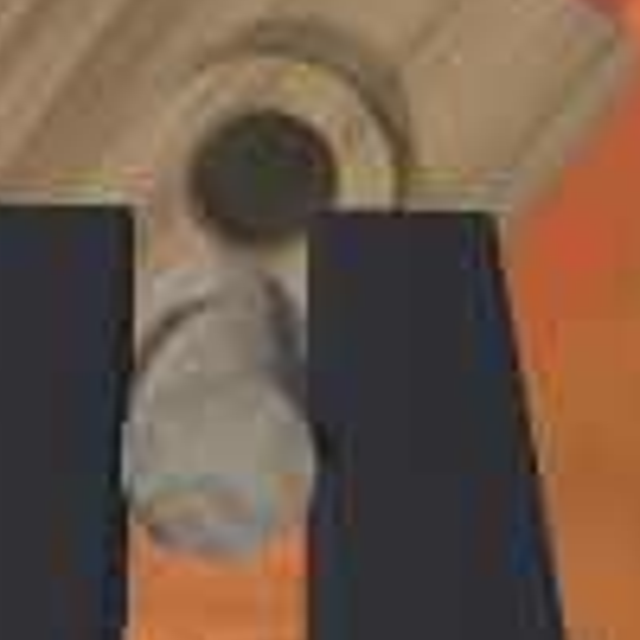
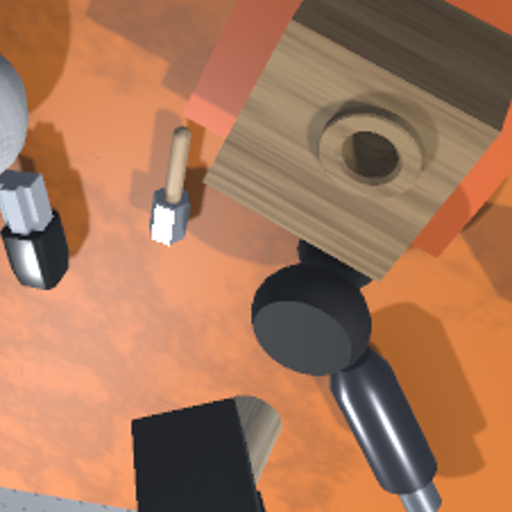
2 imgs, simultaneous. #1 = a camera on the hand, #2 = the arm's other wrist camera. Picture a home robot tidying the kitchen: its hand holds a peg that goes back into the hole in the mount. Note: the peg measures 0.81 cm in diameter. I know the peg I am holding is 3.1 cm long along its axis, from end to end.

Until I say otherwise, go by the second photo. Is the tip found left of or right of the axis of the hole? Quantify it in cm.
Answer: 0.03 cm right
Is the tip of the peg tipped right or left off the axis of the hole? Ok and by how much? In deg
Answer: 1° right
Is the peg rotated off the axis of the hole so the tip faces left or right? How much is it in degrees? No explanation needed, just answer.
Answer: 1° right
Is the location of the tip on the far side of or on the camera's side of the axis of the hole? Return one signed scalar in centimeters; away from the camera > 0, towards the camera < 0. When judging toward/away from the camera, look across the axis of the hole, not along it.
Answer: 0.08
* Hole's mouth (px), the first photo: (268, 183)
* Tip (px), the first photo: (220, 333)
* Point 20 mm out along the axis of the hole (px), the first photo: (260, 221)
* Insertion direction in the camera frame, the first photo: [0.03, -0.21, 0.98]
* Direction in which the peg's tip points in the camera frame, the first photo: [-0.01, -0.21, 0.98]
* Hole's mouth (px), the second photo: (367, 158)
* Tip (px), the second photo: (253, 416)
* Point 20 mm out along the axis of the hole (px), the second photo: (336, 226)
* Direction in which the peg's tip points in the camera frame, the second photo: [0.46, -0.54, 0.70]
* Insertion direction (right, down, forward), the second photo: [0.45, -0.57, 0.68]
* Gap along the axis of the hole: 6.23 cm
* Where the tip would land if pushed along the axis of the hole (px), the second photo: (368, 161)
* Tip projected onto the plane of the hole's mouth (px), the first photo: (256, 182)
